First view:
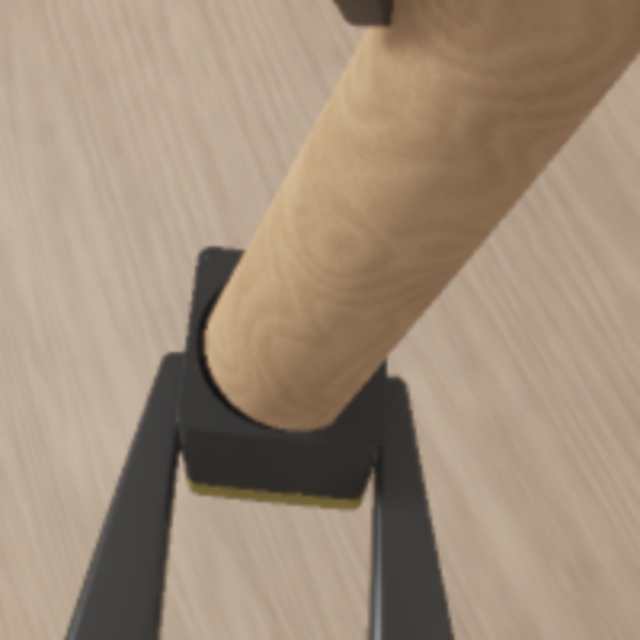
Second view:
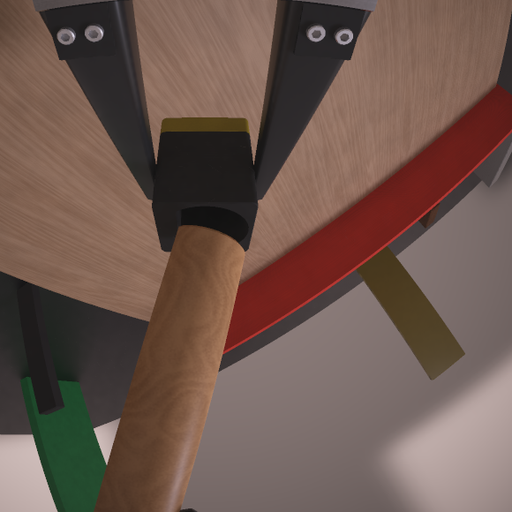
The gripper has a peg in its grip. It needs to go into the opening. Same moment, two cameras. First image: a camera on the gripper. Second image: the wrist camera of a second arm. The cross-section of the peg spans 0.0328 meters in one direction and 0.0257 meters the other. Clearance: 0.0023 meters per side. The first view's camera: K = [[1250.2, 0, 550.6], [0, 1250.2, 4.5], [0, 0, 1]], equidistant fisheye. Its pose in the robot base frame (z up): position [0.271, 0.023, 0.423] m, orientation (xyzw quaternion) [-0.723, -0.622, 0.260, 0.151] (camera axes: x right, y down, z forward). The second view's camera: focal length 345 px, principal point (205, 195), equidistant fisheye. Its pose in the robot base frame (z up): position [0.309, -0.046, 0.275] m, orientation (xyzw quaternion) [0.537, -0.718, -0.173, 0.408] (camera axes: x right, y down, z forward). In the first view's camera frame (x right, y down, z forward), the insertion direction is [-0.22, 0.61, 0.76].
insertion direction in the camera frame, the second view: [0.00, -0.81, 0.59]
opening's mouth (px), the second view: (205, 230)
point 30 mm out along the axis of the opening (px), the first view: (293, 283)
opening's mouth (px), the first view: (287, 344)
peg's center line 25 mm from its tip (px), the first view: (325, 298)
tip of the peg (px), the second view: (204, 244)
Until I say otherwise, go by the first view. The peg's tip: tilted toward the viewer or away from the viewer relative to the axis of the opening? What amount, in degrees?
toward, 5°
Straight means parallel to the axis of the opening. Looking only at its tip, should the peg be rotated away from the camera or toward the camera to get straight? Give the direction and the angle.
Away from the camera, 5°
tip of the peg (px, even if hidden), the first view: (286, 354)
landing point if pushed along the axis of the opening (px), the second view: (204, 223)
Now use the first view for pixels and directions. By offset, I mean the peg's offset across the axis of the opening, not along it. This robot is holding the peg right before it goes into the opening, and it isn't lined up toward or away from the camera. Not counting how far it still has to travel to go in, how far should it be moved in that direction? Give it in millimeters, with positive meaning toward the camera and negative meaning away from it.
-6.0 mm
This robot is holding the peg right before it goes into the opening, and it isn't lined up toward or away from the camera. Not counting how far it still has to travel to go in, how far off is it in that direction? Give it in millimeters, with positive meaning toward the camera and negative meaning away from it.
+6.0 mm
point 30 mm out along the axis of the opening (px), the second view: (205, 297)
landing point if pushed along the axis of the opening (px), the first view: (284, 372)
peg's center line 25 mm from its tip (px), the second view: (188, 303)
